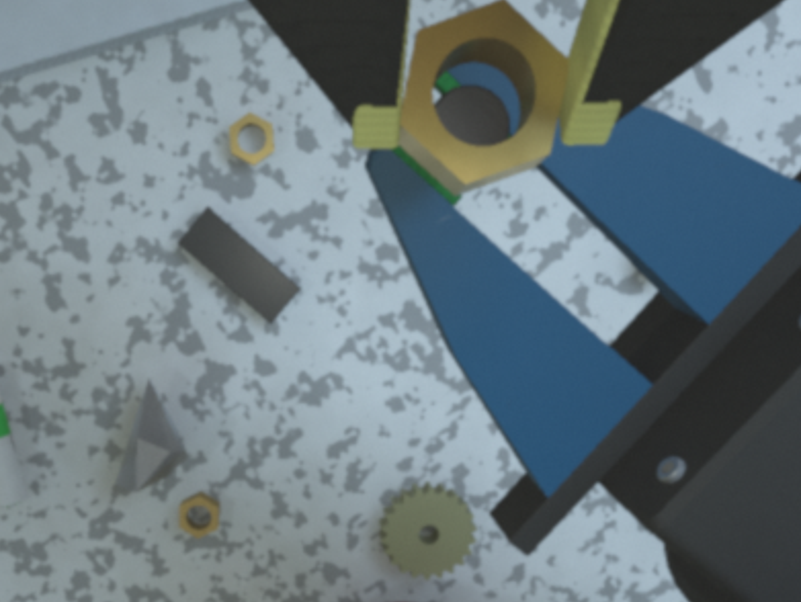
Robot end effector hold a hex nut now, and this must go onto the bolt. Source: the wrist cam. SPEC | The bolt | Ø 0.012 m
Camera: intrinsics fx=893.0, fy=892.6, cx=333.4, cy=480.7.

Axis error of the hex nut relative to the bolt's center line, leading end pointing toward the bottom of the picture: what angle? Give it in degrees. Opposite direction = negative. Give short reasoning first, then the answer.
Leading end at [472, 112]
10 mm back along its center line: [484, 92]
If it were straight, that would be at [484, 103]
The difference has a component of 10.9 px toward the top of the picture
At about 8.72 px/mm, that's 10.9 / 8.72 = 1.2 mm
Its tail end leans asin(1.2 / 10) = 7° that way, so its leading end points toward the bottom of the picture
Answer: 7
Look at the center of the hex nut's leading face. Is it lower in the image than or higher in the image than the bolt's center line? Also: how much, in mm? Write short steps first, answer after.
Leading end at [472, 112], bolt at [468, 128]
Gap along the axis ≈ 4.3 mm
Pushed straight on, it lands at [468, 116]
Its miss has a component of 12.6 px toward the top of the picture
Scale that way ≈ 7.68 px/mm
Offset = 12.6 / 7.68 = 1.6 mm
Answer: 1.6 mm higher
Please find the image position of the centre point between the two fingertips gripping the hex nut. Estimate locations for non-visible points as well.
[477, 120]
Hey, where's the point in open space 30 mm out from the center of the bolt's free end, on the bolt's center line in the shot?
[507, 102]
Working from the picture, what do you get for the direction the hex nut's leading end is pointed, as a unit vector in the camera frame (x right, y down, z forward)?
[0.01, -0.16, 0.99]
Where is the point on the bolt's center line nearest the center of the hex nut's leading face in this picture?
[473, 125]
